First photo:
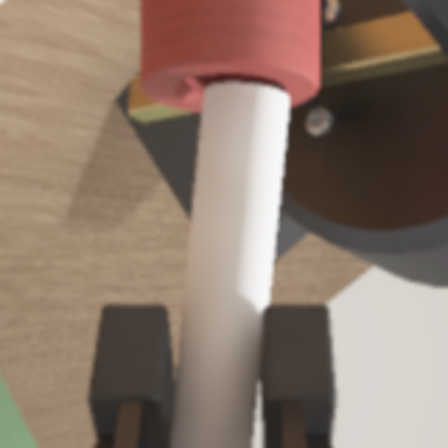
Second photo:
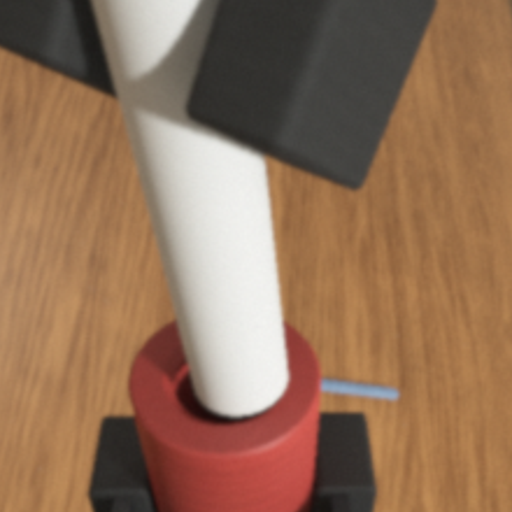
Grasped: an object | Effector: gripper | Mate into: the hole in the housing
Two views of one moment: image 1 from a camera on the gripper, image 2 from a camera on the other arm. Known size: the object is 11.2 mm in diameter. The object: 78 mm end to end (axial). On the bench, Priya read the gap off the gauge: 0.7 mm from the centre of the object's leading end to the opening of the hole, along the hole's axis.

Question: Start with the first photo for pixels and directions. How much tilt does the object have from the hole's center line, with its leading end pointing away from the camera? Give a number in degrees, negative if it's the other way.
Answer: -1

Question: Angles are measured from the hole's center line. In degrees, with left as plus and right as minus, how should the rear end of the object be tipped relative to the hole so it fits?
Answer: -6°

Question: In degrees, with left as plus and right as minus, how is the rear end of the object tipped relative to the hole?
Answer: +6°
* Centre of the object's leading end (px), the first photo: [246, 95]
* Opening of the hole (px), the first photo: [229, 90]
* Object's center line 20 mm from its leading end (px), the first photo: [231, 246]
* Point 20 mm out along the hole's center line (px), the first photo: [229, 241]
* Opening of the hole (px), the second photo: [224, 375]
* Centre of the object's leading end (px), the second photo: [240, 378]
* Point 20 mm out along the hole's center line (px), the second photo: [214, 246]
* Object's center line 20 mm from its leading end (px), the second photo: [215, 243]
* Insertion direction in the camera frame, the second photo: [0.03, 0.55, 0.84]
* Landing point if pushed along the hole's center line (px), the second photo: [240, 382]
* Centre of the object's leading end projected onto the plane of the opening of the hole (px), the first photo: [246, 90]

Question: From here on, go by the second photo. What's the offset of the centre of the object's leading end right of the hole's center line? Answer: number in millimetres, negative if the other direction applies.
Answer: 1.9

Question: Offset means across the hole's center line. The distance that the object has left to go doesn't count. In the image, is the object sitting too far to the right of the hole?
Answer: Yes
